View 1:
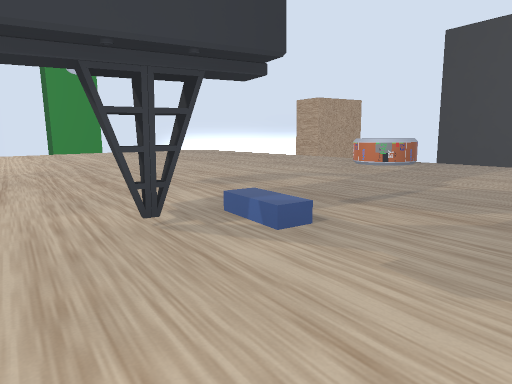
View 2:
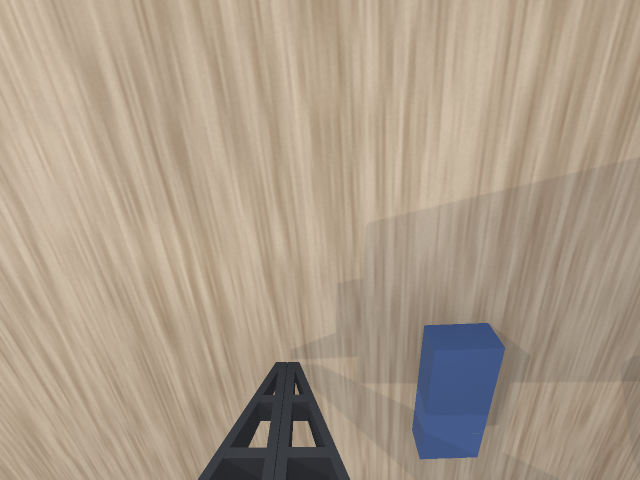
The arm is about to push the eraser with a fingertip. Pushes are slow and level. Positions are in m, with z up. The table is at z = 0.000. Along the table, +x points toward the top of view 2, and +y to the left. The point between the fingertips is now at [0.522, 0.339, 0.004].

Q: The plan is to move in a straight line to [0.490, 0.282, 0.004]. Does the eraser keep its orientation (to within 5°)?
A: No.

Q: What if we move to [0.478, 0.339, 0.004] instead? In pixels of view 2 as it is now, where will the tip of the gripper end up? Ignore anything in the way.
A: [292, 450]

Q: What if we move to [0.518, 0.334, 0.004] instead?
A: [304, 374]
